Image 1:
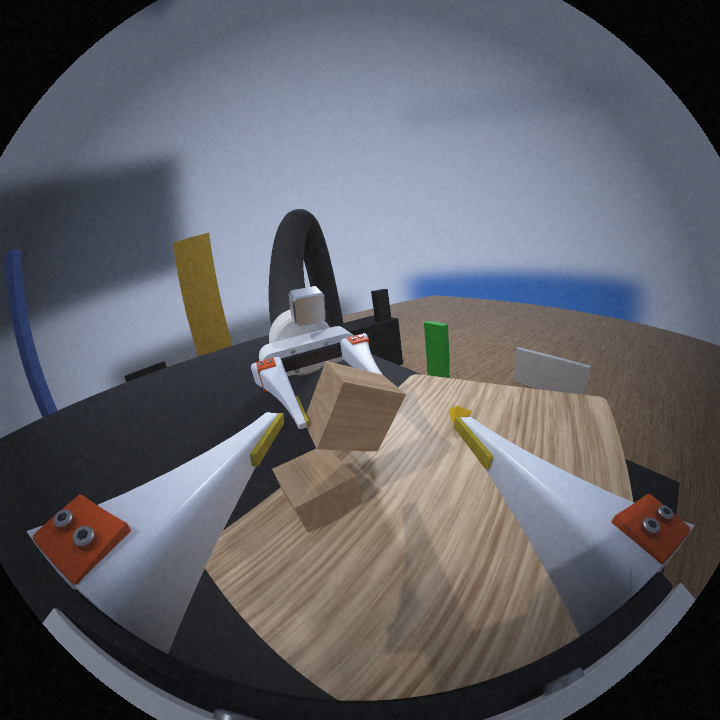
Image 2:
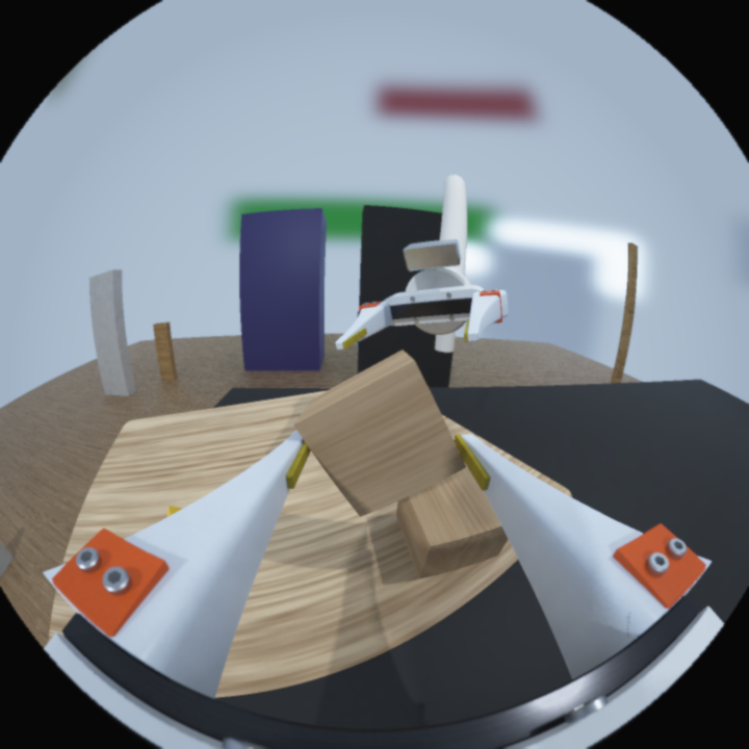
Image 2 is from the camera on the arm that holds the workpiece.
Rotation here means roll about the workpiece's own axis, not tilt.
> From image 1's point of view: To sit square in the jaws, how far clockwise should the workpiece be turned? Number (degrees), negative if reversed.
-31
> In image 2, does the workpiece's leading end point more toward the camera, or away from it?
away
